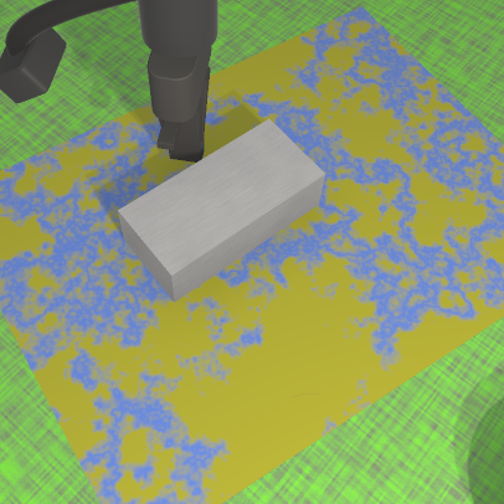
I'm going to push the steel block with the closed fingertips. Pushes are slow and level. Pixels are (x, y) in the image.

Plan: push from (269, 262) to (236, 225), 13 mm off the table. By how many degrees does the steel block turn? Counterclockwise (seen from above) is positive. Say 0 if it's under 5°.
0
